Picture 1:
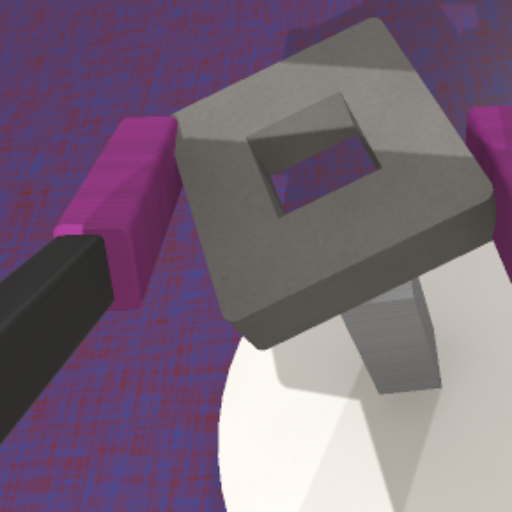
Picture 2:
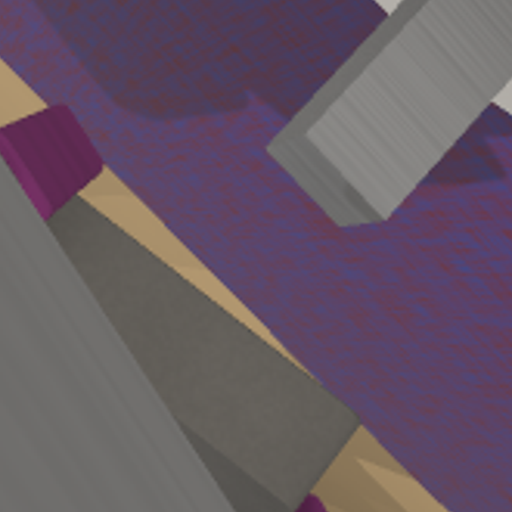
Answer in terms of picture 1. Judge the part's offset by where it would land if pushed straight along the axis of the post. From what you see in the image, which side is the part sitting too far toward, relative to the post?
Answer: The left

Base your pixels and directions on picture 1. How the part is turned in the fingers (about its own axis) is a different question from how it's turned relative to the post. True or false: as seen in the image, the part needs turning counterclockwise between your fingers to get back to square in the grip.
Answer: False

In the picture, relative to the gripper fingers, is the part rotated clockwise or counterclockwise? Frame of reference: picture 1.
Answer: It's rotated counterclockwise.

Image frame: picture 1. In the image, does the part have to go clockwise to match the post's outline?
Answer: Yes.

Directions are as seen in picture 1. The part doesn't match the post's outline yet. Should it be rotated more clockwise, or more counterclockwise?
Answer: It should be rotated more clockwise.

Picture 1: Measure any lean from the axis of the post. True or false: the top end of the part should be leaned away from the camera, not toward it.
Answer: True

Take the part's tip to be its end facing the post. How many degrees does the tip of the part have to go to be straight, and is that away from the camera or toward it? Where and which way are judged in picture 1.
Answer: 5°, toward the camera

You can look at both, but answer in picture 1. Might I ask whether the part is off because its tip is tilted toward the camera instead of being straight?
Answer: No

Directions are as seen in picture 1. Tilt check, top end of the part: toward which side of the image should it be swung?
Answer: Right

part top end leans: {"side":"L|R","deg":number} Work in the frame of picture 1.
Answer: {"side":"L","deg":3}

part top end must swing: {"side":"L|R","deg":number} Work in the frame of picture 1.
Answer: {"side":"R","deg":3}
